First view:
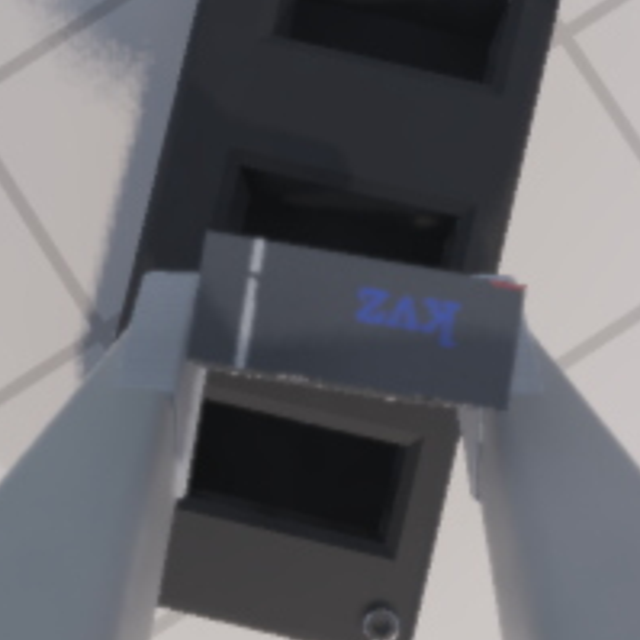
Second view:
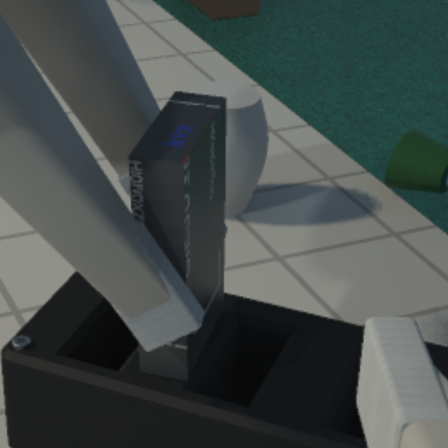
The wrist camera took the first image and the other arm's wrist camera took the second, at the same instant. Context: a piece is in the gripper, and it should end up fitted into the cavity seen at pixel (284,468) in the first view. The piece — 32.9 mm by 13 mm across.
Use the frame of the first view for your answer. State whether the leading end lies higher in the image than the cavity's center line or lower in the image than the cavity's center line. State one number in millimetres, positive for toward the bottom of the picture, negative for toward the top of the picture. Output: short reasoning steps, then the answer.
Leading end at (317,344), cavity at (284,468)
Gap along the axis ≈ 1.6 mm
Pushed straight in, it lands at (318,345)
Its miss has a component of 123.2 px toward the top of the picture
Scale that way ≈ 6.59 px/mm
Offset = 123.2 / 6.59 = 18.7 mm
Final answer: -18.7
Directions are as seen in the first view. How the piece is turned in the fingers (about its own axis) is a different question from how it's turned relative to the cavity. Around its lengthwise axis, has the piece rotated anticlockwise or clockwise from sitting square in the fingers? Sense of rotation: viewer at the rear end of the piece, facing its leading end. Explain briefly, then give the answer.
Across its leading end, its midline runs from (311,386) to (324,301)
Square in the fingers, that would run from (317,387) to (318,301)
So it's rolled about 9° clockwise
Final answer: Clockwise
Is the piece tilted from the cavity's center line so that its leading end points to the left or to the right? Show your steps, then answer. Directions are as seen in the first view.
Leading end at (317,344)
50 mm back along its center line: (346,327)
If it were straight, that would be at (314,309)
The difference has a component of 32.6 px to the right
At about 9.03 px/mm, that's 32.6 / 9.03 = 3.6 mm
Its rear end leans asin(3.6 / 50) = 4° that way, so its leading end points to the left
Final answer: Left
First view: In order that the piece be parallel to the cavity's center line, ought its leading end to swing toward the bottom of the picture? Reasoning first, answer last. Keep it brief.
Leading end at (317,344)
50 mm back along its center line: (346,327)
If it were straight, that would be at (314,309)
The difference has a component of 18.1 px toward the bottom of the picture
At about 9.04 px/mm, that's 18.1 / 9.04 = 2.0 mm
Its rear end leans asin(2.0 / 50) = 2° that way, so its leading end points toward the top of the picture
Final answer: Yes
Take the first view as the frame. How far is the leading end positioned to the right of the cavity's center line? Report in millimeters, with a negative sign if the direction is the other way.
5.2
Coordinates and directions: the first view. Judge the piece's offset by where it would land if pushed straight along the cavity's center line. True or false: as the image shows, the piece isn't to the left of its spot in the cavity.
True
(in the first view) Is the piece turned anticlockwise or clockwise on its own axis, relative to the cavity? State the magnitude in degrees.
Anticlockwise, 4°
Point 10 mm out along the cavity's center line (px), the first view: (281,469)
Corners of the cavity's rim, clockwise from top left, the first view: (183,392), (408,445), (385,545), (159,490)
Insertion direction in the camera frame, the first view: [0.01, 0.05, 1.00]
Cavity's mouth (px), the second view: (119,325)
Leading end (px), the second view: (183,338)
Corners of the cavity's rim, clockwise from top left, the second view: (120,287), (169,300), (117,366), (64,351)
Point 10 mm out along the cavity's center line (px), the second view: (119,294)
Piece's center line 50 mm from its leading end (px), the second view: (180,173)
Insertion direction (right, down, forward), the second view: [-0.02, 0.79, 0.62]
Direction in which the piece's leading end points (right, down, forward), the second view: [0.03, 0.74, 0.67]
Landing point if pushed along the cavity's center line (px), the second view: (183,343)
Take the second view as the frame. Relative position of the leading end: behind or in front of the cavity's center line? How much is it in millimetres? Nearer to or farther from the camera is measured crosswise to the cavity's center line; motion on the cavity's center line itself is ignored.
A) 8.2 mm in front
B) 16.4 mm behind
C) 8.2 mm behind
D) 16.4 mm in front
A
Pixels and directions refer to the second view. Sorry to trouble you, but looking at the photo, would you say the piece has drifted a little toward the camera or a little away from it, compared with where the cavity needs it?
toward
